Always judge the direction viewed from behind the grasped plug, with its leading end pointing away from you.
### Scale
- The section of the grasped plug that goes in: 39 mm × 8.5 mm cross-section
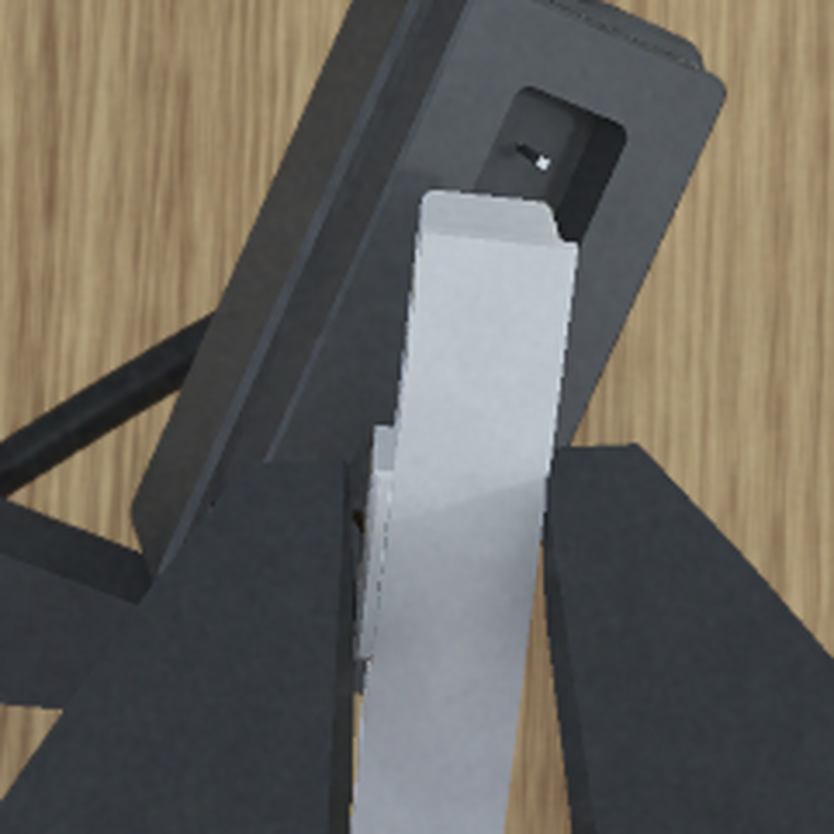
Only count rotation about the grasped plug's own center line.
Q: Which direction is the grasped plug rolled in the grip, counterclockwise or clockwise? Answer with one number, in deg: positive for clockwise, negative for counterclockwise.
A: 9
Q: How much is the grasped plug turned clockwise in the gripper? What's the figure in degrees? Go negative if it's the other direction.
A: 9
